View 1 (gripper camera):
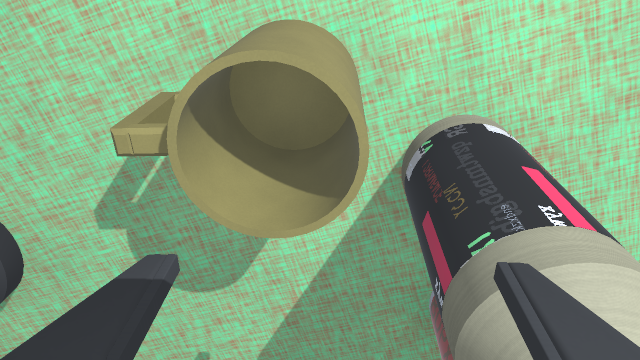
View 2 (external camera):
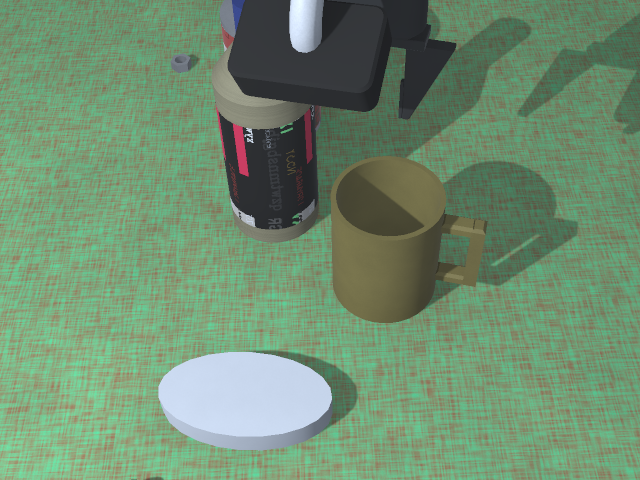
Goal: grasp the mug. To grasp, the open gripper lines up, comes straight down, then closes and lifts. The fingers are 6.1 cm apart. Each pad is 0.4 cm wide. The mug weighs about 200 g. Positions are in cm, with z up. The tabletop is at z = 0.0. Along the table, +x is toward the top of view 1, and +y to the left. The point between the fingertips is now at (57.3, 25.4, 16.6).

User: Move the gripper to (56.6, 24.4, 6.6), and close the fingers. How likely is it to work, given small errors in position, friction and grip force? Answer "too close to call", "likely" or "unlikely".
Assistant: likely

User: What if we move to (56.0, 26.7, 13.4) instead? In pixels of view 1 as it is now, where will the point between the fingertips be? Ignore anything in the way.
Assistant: (289, 233)

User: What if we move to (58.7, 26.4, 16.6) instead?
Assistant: (279, 204)

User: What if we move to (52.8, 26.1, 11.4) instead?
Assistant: (313, 279)

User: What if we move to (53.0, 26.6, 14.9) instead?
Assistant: (289, 354)

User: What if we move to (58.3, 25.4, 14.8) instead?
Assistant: (336, 181)
